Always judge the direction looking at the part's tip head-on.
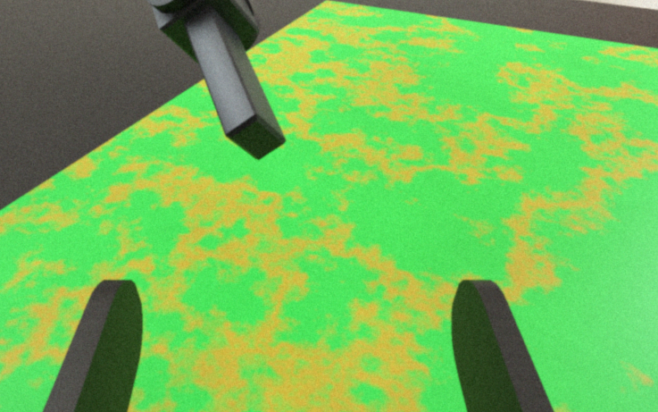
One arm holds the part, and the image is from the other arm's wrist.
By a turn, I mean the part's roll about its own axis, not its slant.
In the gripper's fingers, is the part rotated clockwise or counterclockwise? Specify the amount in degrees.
4° clockwise
